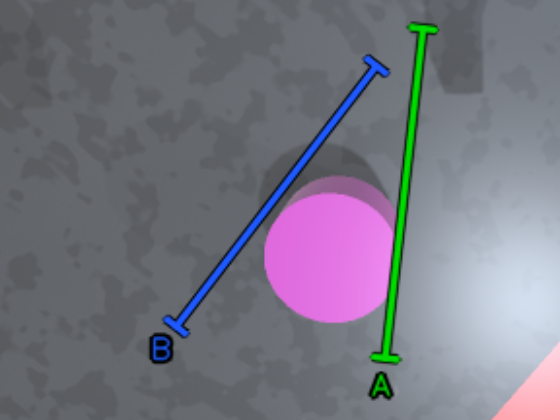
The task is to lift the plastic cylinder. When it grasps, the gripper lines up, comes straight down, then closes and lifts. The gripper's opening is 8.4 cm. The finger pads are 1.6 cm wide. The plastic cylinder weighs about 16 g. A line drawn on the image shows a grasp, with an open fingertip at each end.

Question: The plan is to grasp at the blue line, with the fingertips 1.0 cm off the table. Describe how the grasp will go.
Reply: It slips out as the fingers close.
